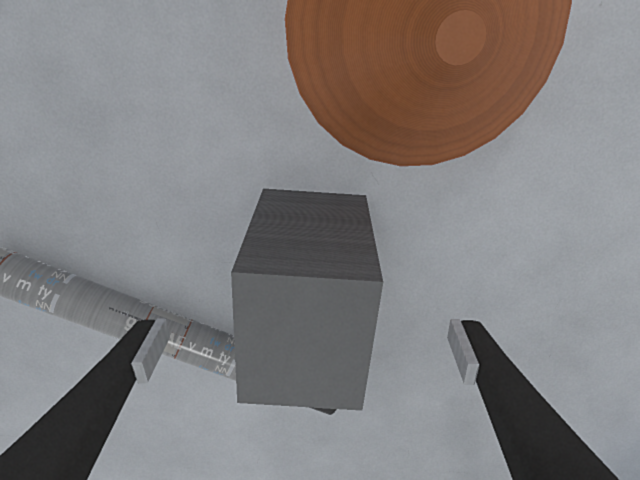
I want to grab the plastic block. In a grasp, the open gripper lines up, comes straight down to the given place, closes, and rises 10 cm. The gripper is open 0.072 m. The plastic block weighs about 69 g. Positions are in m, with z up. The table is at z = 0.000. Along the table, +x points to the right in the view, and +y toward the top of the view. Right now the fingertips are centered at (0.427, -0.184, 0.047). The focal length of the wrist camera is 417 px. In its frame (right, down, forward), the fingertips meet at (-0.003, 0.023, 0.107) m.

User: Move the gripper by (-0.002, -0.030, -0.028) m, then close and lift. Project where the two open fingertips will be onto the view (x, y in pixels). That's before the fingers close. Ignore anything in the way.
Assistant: (205, 340) and (411, 340)

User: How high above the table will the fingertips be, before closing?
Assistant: 0.019 m

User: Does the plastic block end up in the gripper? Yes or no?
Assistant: No
